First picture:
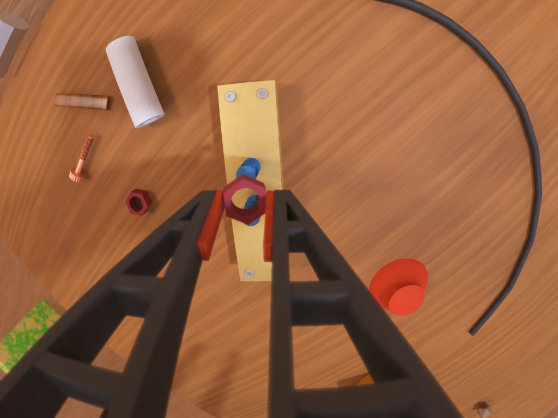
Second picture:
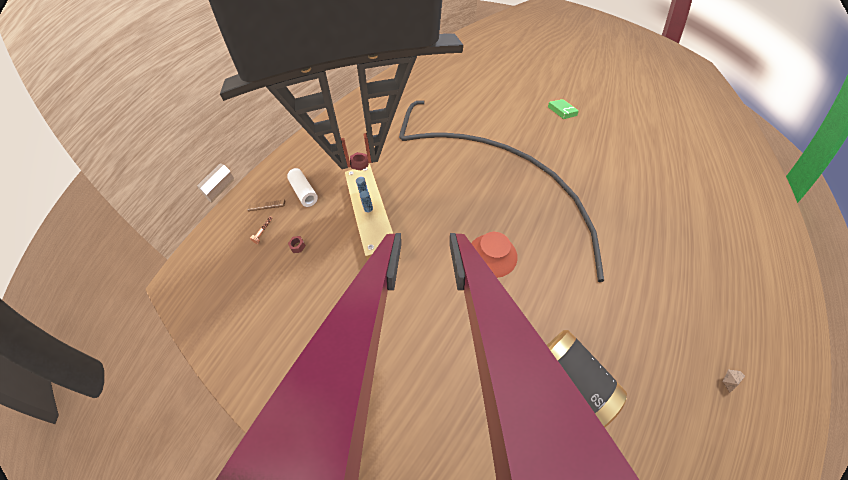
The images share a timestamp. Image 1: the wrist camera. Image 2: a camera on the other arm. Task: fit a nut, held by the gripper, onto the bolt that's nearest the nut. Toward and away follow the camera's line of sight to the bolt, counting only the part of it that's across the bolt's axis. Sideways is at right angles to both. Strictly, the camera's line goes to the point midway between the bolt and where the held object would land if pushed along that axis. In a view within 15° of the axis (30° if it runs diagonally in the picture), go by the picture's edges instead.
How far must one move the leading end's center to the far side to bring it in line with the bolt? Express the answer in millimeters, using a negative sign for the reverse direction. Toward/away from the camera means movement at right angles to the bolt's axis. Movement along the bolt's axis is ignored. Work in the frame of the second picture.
2.4
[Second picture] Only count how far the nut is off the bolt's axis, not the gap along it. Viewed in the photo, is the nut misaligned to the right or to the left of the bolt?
Right
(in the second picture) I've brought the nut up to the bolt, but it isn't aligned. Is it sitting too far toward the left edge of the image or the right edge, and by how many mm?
The right edge, 2.1 mm
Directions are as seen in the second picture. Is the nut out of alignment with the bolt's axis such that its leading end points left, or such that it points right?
Left
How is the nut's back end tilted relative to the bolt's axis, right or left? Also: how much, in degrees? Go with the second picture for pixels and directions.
Right, 11°
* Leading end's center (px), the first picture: (244, 195)
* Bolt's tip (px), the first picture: (245, 175)
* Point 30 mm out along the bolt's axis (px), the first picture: (229, 201)
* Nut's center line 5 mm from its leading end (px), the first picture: (245, 200)
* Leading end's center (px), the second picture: (359, 164)
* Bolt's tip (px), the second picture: (360, 179)
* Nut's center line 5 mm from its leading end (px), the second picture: (359, 159)
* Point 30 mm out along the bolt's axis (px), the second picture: (352, 150)
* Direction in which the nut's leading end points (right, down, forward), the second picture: [-0.14, 0.60, 0.79]
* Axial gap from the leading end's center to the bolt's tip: 17.2 mm
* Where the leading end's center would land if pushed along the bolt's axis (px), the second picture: (363, 180)
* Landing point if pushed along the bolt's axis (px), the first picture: (251, 181)
